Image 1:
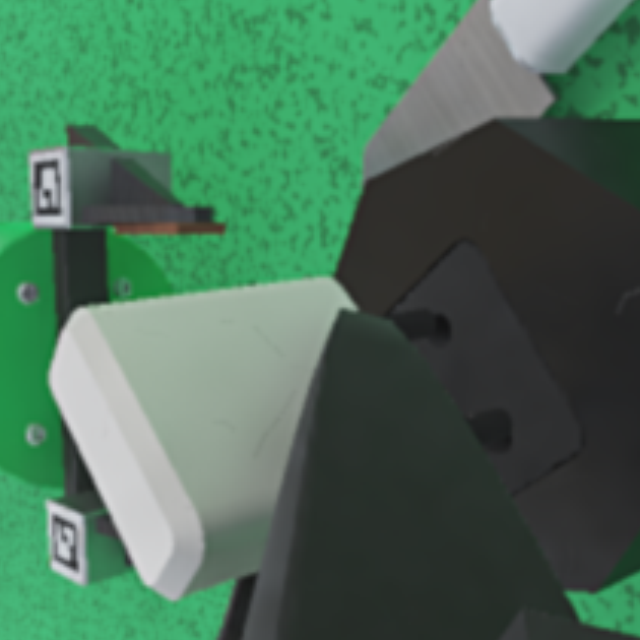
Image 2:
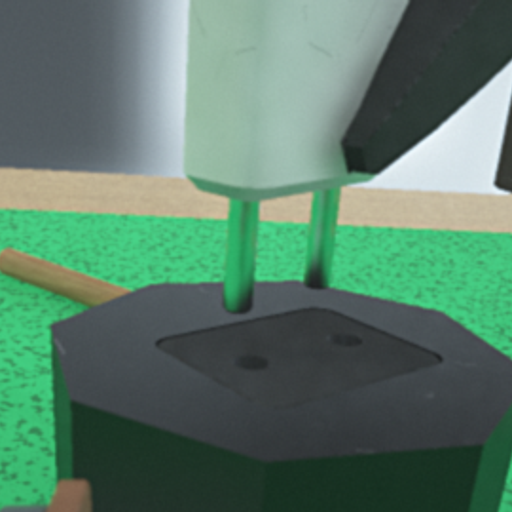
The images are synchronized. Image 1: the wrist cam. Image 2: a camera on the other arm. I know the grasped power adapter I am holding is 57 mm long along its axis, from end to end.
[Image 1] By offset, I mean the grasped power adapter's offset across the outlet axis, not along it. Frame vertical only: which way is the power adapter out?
Toward the top
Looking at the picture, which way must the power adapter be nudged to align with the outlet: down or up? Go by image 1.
Down
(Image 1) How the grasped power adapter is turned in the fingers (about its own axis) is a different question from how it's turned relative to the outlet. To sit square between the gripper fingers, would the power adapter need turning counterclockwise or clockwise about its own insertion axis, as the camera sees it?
Counterclockwise
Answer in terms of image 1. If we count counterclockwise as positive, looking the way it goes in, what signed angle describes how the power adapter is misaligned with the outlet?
10°
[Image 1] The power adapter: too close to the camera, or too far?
Too close
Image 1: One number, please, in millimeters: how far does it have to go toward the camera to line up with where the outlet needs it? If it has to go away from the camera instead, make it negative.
-5.9 mm
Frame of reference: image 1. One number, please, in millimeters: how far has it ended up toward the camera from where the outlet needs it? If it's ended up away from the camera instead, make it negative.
+5.9 mm
